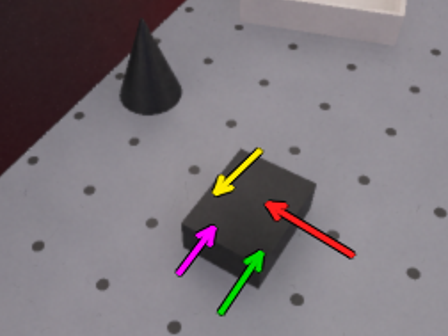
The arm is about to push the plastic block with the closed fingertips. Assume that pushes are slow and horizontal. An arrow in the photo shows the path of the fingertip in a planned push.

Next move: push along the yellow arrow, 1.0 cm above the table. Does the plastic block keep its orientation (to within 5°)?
No.
